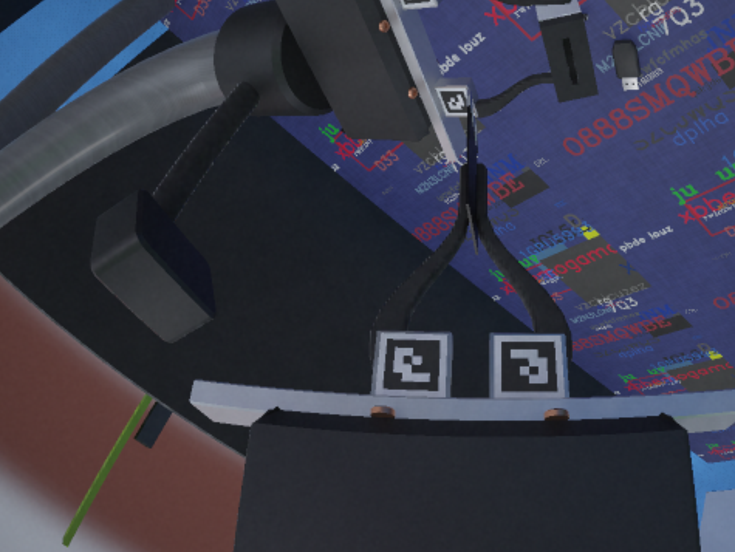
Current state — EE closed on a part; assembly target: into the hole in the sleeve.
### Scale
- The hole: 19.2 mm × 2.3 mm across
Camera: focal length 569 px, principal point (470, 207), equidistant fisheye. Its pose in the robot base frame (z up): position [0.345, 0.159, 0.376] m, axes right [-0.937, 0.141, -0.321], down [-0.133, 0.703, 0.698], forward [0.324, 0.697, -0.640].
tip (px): (472, 112)
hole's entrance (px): (570, 62)
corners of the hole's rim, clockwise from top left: (562, 39), (568, 38), (578, 84), (572, 85)
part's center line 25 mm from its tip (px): (472, 159)
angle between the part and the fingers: 10°
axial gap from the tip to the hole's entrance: 21 mm
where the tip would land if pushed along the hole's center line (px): (473, 78)

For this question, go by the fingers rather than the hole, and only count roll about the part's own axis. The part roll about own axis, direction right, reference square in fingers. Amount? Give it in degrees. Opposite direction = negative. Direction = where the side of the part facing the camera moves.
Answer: -8

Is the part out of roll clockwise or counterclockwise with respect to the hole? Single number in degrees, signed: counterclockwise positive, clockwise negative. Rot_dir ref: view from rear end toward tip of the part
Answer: -8

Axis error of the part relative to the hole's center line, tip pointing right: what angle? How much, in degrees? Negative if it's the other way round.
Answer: -1

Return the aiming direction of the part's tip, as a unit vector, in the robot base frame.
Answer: [0.33, 0.05, -0.94]

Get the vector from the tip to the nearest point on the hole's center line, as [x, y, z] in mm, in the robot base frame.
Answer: [-33.0, -2.5, -10.9]

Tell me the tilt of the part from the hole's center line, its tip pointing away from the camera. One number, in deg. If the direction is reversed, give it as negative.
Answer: 3

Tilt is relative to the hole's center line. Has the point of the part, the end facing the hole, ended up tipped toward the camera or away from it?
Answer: Away from it

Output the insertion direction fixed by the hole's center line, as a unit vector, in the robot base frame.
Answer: [0.31, 0.00, -0.95]

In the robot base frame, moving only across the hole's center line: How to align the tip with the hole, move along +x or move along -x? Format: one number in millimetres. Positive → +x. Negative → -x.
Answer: -33

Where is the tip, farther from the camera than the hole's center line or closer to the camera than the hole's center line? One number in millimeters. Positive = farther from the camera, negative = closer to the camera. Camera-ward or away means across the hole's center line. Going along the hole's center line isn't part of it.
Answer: 2

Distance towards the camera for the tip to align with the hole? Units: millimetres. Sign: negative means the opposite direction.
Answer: 2

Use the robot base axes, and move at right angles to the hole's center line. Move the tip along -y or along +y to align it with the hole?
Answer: -y
